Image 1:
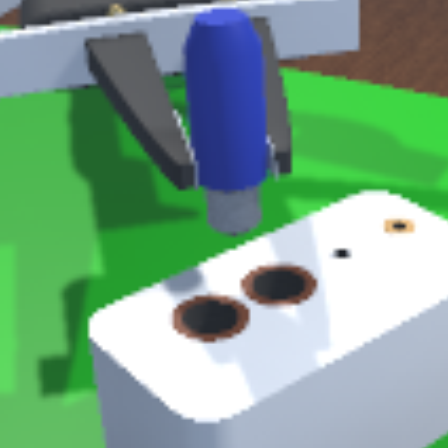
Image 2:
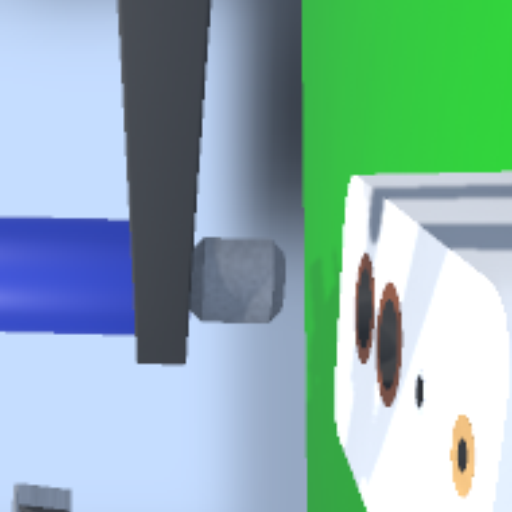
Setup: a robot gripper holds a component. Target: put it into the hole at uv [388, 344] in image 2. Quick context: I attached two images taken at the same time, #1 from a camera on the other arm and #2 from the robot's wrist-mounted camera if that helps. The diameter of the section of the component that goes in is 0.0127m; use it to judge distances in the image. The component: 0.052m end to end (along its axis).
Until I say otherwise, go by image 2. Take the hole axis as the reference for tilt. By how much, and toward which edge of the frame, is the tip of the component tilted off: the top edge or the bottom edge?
2° toward the bottom edge
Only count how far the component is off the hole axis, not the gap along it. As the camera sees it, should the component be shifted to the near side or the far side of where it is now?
the near side
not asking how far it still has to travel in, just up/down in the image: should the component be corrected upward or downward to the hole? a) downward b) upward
a
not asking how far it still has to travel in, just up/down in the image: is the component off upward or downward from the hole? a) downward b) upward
b
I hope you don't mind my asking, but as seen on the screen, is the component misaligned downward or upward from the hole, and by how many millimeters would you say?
Upward, 9.6 mm
